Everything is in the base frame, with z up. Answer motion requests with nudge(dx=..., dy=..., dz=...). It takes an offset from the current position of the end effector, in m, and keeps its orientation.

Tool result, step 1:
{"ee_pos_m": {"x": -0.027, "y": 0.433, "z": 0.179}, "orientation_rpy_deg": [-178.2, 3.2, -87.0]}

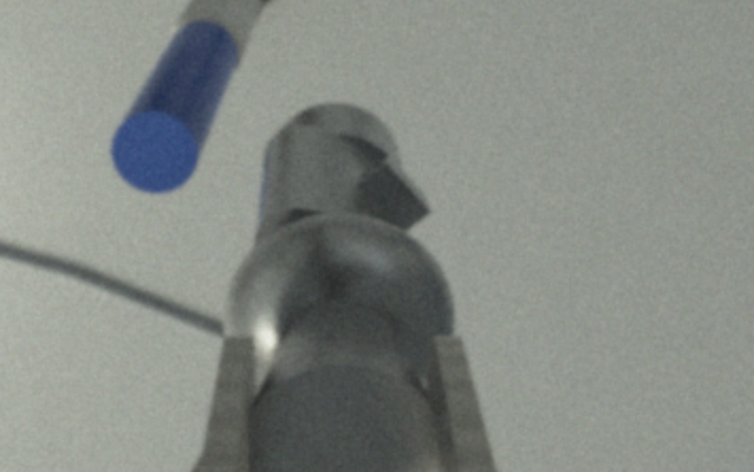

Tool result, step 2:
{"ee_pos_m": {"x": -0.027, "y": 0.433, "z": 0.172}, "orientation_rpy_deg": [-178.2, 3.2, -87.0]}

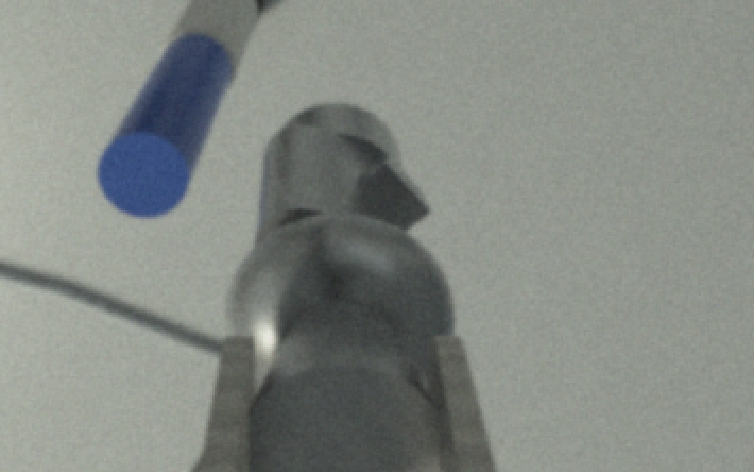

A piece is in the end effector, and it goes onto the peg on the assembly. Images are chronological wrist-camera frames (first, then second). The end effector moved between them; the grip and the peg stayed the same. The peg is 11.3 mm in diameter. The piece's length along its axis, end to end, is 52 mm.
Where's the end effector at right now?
{"x": -0.027, "y": 0.433, "z": 0.172}

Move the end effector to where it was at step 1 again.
nudge(dx=0.000, dy=0.000, dz=0.007)
